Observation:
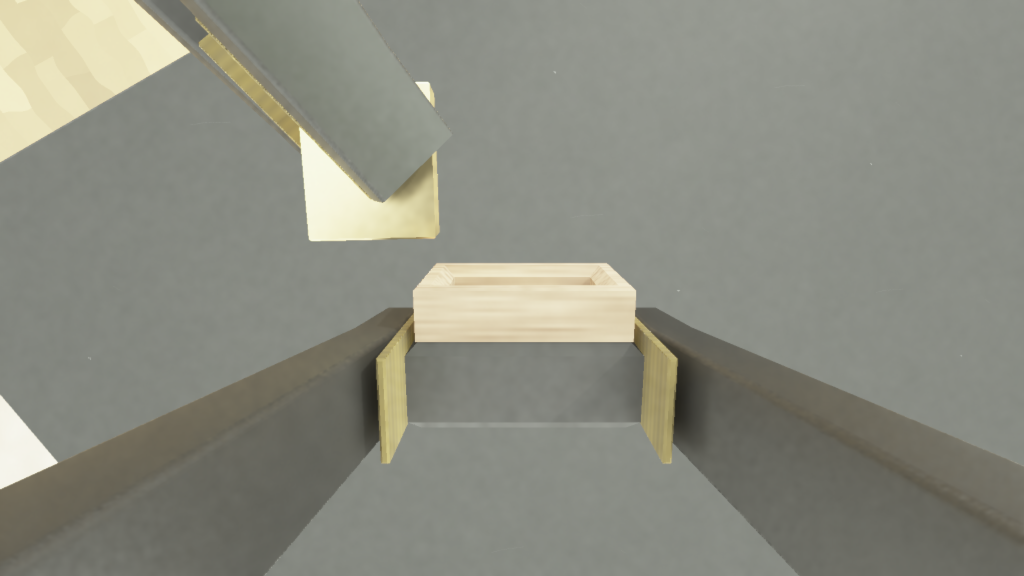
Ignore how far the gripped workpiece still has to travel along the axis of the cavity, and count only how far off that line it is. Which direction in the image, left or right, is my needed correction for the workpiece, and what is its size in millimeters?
Right, 25 mm

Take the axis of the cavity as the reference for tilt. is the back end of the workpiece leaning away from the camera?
yes
